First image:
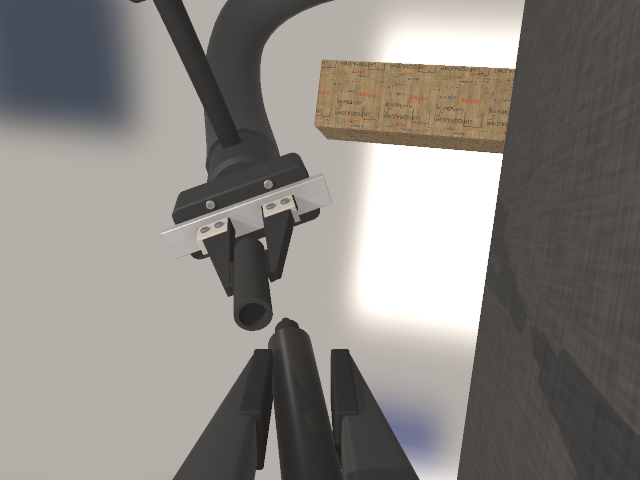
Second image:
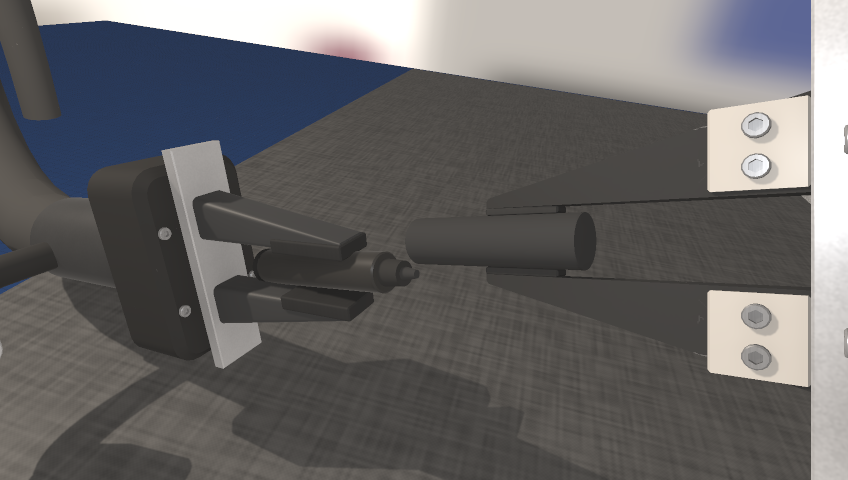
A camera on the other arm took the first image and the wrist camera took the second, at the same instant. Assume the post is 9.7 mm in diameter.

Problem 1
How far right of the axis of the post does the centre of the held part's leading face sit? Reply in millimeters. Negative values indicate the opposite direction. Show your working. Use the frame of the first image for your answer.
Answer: Leading end at (253, 315), post at (285, 320)
Gap along the axis ≈ 4.5 mm
Pushed straight on, it lands at (253, 322)
Its miss has a component of 31.7 px left
Scale that way ≈ 2.77 px/mm
Offset = 31.7 / 2.77 = 11.4 mm
=> -11.4
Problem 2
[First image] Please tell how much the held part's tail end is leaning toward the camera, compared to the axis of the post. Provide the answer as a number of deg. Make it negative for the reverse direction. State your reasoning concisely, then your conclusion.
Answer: Leading end at (253, 315)
50 mm back along its center line: (249, 254)
If it were straight, that would be at (249, 254)
The difference has a component of 0.0 px toward the camera
At about 1.93 px/mm, that's 0.0 / 1.93 = 0.0 mm
Its tail end leans asin(0.0 / 50) = 0° that way
=> 0
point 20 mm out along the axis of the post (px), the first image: (280, 292)
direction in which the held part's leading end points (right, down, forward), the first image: [0.15, 0.43, -0.89]
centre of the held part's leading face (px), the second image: (419, 241)
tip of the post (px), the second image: (416, 274)
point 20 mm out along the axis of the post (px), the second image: (467, 276)
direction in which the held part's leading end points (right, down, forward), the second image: [-0.77, 0.00, 0.64]
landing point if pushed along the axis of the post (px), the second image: (408, 241)
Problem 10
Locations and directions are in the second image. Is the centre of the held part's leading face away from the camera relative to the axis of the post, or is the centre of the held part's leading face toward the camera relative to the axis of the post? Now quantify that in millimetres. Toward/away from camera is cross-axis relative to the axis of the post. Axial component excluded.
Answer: 4.4 mm toward
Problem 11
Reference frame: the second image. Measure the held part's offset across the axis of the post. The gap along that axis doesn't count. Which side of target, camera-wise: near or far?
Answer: Near.
